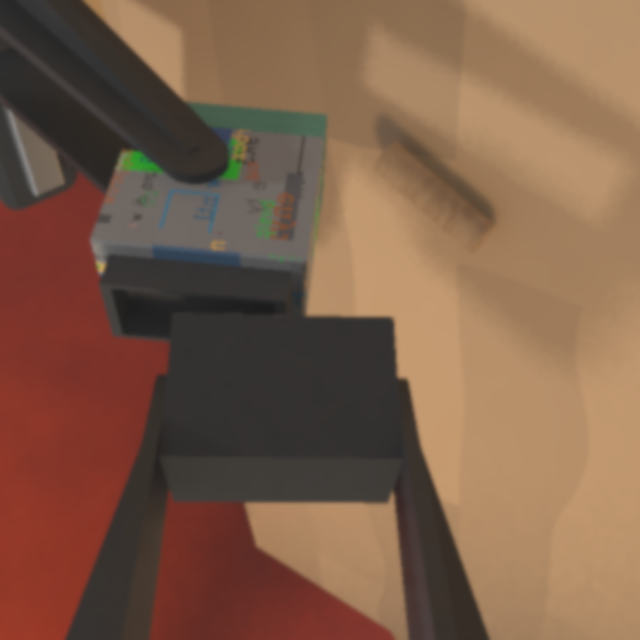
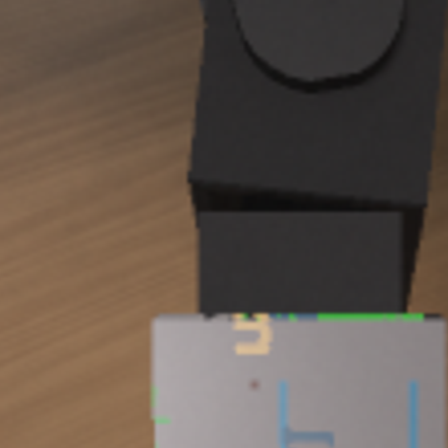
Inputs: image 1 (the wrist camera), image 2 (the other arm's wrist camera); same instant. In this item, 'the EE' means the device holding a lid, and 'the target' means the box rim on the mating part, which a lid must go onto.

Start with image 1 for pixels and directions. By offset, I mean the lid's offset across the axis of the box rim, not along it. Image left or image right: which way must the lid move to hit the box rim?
Image left
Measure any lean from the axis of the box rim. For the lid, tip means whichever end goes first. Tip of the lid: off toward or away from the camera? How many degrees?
Toward, 5°
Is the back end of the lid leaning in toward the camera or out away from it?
away
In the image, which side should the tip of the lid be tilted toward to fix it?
Right
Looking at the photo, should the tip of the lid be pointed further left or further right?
It should be pointed further right.
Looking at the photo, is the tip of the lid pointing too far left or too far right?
It's pointing too far left.
